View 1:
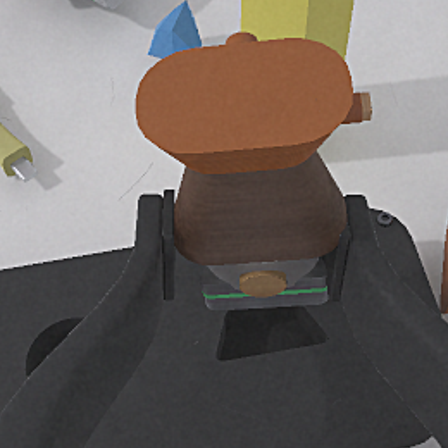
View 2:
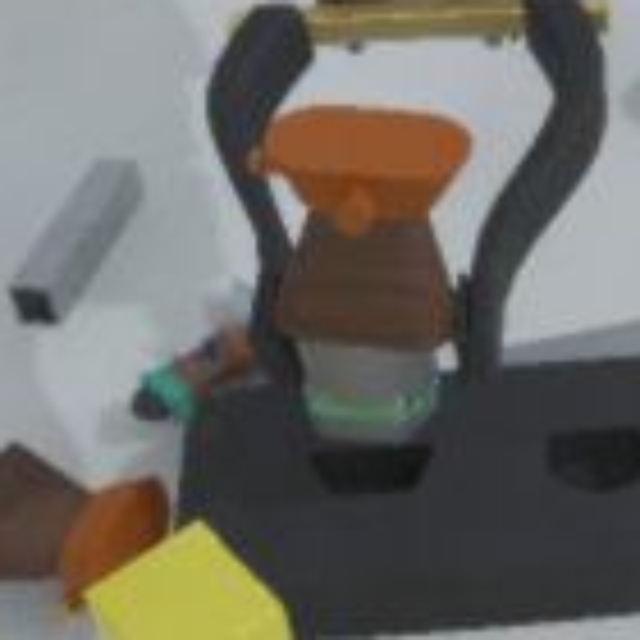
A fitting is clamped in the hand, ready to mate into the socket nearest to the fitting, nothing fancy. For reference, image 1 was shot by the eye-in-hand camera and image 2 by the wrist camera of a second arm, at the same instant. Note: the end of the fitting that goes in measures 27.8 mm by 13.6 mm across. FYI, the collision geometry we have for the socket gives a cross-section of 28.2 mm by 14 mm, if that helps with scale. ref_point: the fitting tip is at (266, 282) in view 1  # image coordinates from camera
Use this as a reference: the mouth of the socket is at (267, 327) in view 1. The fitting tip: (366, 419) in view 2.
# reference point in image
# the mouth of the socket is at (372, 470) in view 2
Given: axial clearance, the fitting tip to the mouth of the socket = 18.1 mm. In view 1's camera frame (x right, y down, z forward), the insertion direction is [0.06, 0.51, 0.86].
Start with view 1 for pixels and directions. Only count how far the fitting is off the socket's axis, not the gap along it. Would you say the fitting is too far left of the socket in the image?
Yes
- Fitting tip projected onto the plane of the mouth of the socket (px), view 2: (373, 478)
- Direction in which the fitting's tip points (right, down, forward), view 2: [-0.08, 0.70, 0.71]

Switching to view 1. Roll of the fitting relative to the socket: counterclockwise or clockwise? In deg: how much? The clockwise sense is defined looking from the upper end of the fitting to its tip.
Clockwise, 10°

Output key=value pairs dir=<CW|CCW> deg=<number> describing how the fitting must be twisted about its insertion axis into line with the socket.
dir=CCW deg=10
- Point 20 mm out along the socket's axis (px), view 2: (364, 403)
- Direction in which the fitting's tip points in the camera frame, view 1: [0.15, 0.49, 0.86]

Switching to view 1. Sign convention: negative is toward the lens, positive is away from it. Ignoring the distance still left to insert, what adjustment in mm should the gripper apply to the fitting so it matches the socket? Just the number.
-2.5

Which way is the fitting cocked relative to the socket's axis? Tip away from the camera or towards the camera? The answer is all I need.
Away

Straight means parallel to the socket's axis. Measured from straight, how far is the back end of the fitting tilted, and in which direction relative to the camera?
2°, toward the camera
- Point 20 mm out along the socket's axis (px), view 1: (269, 288)
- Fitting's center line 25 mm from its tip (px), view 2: (366, 325)
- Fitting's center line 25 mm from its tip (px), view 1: (258, 226)
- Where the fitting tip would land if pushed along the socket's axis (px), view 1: (264, 317)

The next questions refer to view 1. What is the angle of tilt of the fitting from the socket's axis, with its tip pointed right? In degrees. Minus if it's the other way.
5

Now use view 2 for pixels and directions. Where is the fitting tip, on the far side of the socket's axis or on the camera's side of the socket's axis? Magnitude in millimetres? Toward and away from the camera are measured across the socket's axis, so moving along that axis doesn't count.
Camera's side, 2.7 mm

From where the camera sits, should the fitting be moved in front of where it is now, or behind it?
behind

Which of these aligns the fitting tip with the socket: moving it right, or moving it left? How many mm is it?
0.0 mm
